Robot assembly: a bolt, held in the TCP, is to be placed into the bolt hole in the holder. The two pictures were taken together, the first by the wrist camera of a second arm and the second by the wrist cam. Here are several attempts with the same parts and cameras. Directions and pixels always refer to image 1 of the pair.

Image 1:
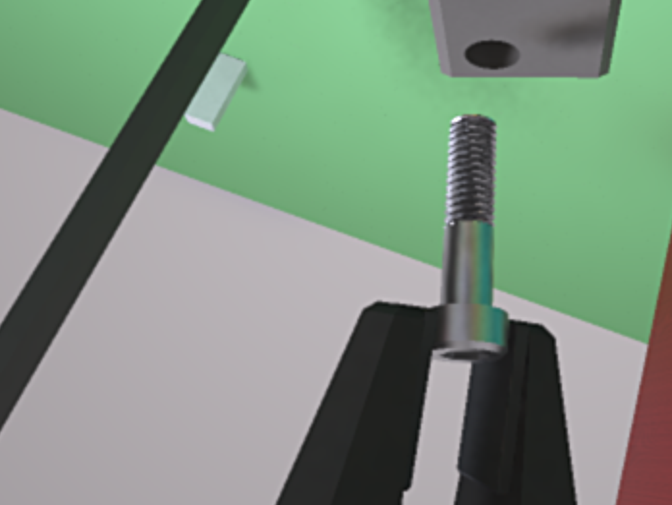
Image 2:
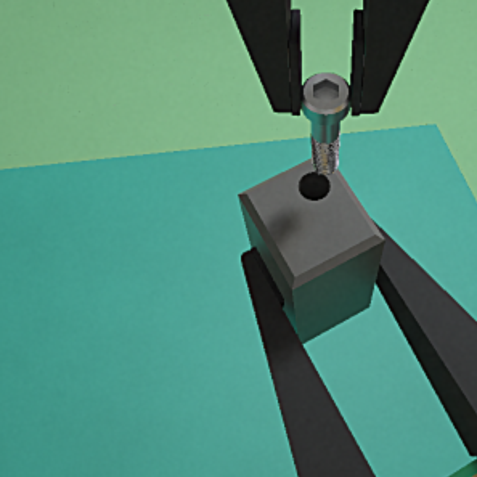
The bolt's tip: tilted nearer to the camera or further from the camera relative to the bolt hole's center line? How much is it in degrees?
0°

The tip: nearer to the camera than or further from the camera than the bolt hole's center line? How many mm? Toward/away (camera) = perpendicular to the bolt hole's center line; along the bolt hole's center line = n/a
nearer, 1.2 mm

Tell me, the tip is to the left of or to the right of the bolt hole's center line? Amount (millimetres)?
left, 2.1 mm

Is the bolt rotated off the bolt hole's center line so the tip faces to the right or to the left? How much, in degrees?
0°
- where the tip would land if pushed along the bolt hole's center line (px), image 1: [476, 50]

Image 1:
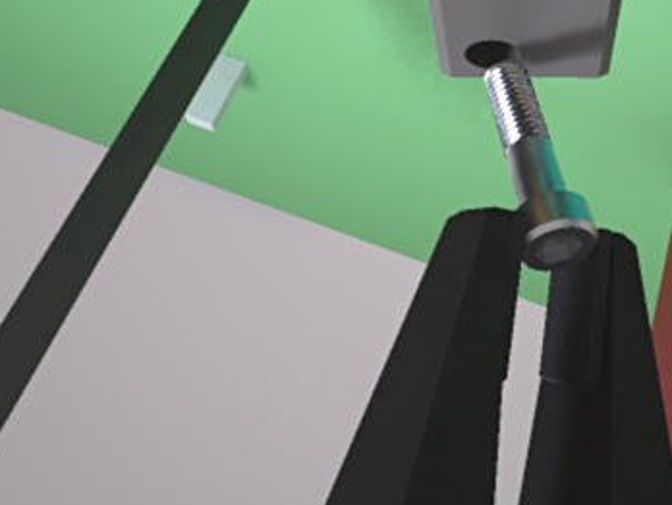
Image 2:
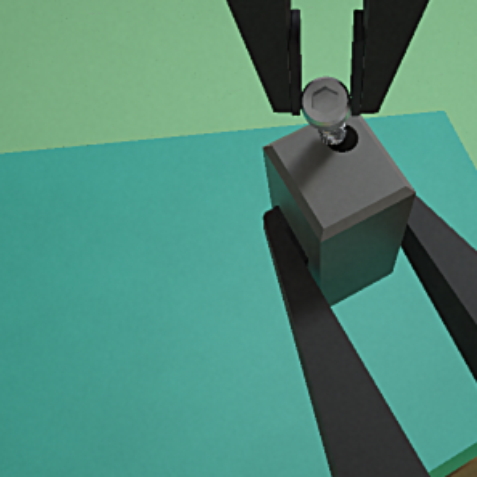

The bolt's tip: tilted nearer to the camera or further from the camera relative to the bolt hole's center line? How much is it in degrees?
further, 16°

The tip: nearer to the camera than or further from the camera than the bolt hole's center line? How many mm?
further, 0.9 mm

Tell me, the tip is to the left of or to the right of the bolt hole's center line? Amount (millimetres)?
right, 1.9 mm

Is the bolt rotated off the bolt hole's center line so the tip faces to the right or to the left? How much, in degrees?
left, 13°
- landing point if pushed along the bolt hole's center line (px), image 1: [506, 59]

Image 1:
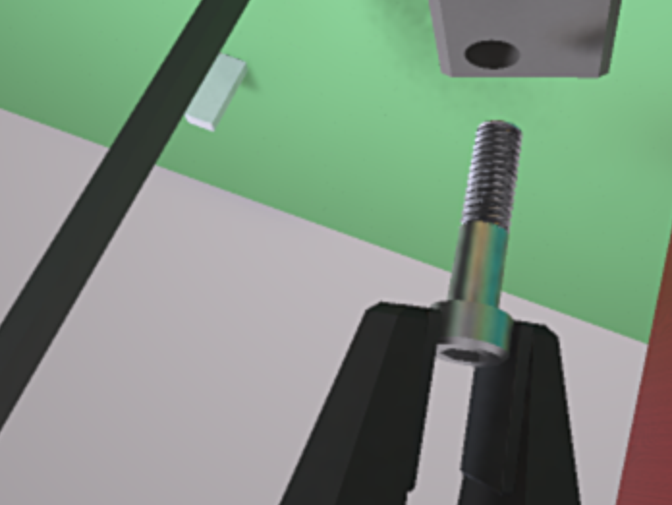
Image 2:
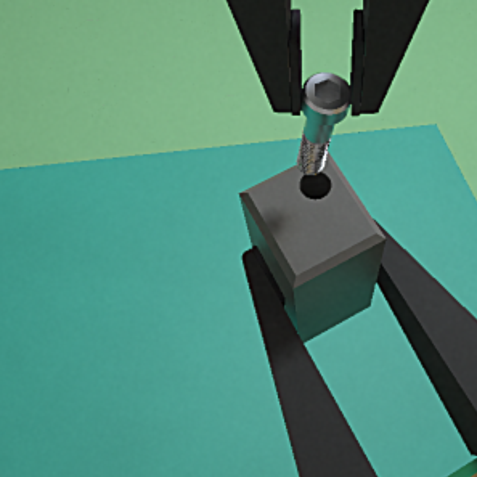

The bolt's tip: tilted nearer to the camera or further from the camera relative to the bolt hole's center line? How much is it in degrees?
further, 3°

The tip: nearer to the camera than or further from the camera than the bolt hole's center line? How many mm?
0.0 mm

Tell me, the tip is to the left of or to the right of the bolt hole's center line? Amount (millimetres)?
right, 1.2 mm

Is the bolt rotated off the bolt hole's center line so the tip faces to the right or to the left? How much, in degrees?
right, 7°
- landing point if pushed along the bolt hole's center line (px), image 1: [501, 55]

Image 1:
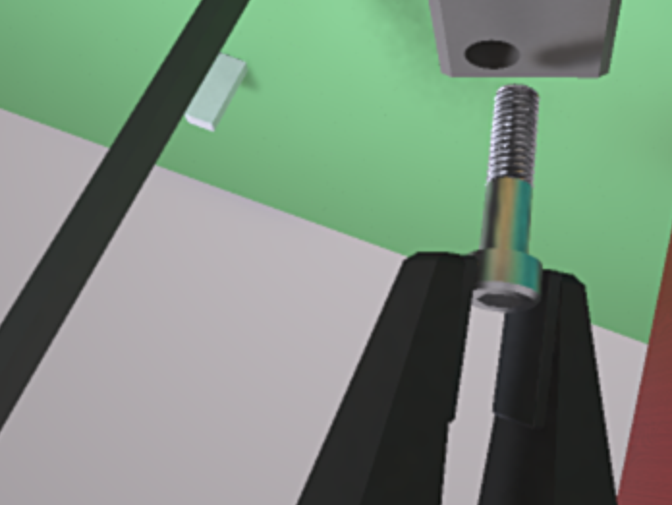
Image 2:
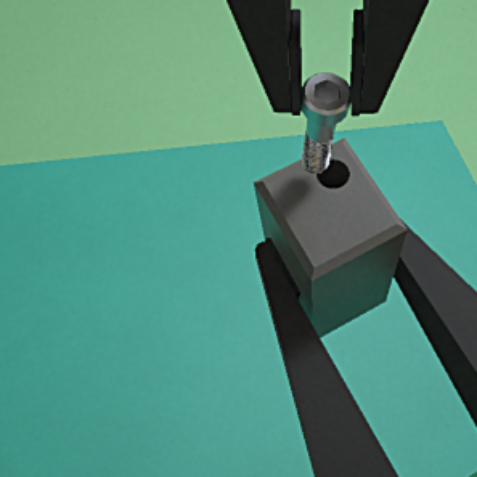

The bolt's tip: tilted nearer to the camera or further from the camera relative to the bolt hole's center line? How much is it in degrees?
further, 3°

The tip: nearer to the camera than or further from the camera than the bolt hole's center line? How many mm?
further, 2.2 mm

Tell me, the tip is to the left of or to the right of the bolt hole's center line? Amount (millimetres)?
right, 3.5 mm

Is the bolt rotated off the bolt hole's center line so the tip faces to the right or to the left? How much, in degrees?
right, 4°
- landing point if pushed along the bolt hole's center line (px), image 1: [518, 64]

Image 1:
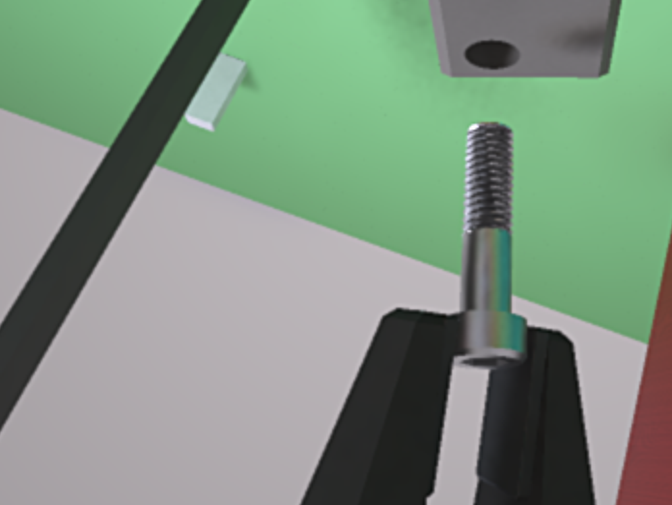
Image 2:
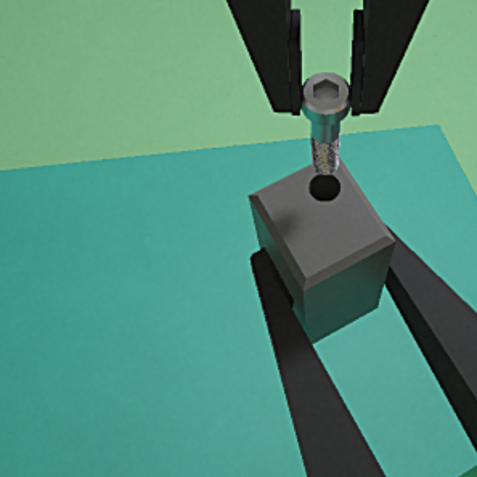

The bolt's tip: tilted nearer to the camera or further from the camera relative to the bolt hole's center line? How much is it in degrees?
0°

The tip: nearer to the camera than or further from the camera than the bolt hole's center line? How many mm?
0.0 mm

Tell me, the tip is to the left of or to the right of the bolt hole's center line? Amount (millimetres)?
0.0 mm

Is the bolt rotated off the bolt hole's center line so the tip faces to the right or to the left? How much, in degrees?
0°
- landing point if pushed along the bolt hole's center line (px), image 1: [492, 55]

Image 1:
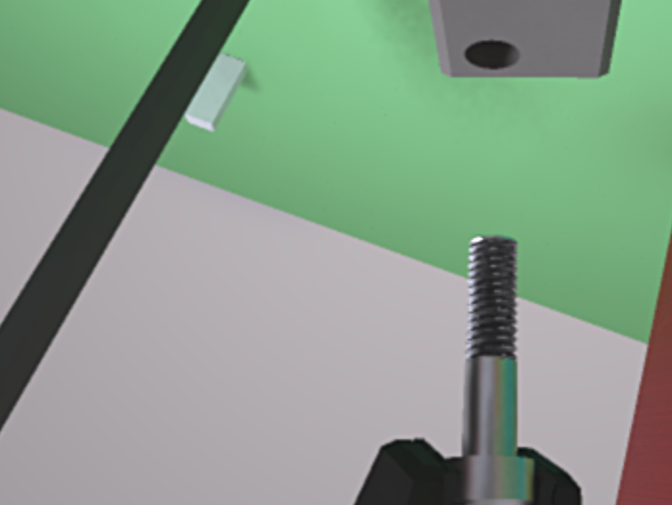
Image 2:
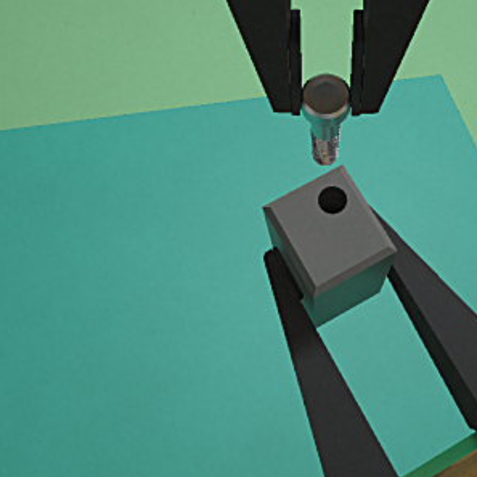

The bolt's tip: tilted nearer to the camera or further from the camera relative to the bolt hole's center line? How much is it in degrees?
0°

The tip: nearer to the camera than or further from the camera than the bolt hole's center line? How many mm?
further, 2.9 mm

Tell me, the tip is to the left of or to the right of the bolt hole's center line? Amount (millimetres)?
right, 0.8 mm

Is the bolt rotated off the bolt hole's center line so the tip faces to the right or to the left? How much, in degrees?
0°
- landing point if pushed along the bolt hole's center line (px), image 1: [497, 66]
